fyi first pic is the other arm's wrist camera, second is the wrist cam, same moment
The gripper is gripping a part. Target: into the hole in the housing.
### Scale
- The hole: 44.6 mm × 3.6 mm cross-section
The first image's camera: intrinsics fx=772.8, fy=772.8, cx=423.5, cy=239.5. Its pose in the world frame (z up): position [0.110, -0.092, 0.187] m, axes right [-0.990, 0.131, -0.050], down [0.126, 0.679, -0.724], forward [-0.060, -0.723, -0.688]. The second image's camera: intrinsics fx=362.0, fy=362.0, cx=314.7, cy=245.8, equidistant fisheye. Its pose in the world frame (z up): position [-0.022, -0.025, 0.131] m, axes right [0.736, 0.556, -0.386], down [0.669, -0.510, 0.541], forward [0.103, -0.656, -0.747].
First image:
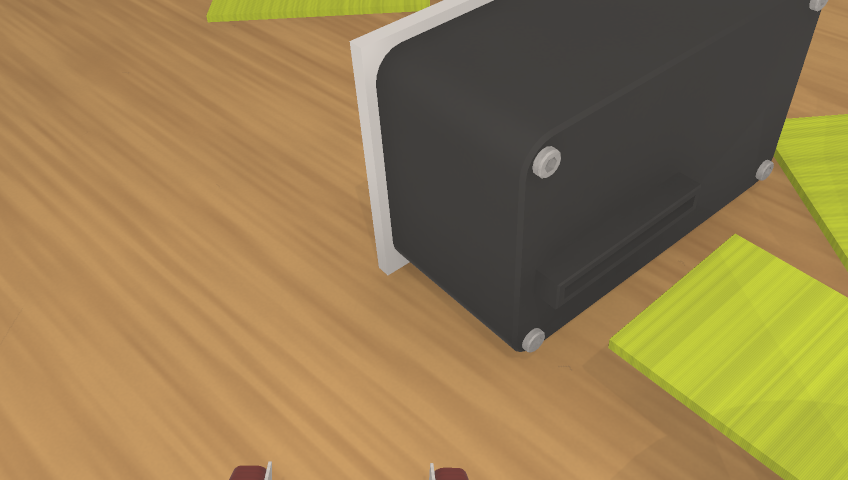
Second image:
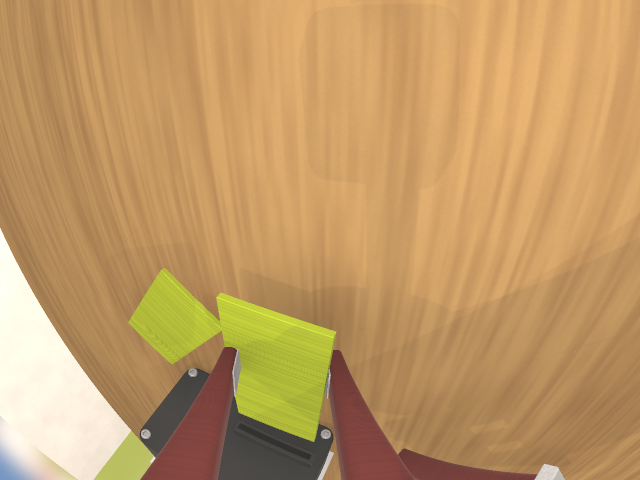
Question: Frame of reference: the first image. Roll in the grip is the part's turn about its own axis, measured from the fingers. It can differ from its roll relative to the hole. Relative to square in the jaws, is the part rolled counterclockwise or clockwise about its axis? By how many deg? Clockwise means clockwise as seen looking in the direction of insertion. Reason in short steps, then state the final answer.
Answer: Across its tip, its midline runs from [608, 343] to [733, 237]
Square in the fingers, that would run from [610, 362] to [736, 215]
So it's rolled about 22° clockwise
Final answer: Clockwise, 22 degrees

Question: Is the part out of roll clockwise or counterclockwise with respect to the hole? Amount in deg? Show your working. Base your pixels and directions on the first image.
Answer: Across its tip, its midline runs from [608, 343] to [733, 237]
Matched to the hole, that would run from [608, 340] to [732, 240]
So it's rolled about 3° counterclockwise
Final answer: Counterclockwise, 3 degrees

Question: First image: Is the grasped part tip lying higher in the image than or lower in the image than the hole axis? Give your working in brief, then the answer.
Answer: Tip at [674, 287], hole at [632, 244]
Gap along the axis ≈ 11.9 mm
Pushed straight in, it lands at [631, 259]
Its miss has a component of 13.0 px down in the image
Scale that way ≈ 4.42 px/mm
Offset = 13.0 / 4.42 = 2.9 mm
Final answer: Lower

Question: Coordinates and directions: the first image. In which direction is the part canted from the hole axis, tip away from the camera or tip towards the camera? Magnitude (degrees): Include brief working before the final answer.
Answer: If it were straight, the part would be seen about 71° from end-on
It's seen about 71° from end-on
Its tail end leans 71 - 71 = 0°
Final answer: 0 degrees

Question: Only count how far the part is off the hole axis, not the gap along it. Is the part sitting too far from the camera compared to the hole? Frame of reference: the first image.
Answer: Yes

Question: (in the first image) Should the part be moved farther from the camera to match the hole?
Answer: No
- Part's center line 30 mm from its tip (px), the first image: [798, 368]
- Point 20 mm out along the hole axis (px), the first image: [707, 293]
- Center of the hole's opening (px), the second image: [273, 441]
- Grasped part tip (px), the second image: [276, 425]
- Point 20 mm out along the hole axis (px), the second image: [273, 428]
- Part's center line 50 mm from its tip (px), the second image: [274, 379]
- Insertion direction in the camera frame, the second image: [-0.08, 0.79, 0.61]
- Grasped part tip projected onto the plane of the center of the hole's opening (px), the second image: [276, 433]

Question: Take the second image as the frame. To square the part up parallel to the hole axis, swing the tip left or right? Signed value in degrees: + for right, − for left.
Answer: -1

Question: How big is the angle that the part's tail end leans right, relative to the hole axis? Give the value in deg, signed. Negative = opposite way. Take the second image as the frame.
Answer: -1
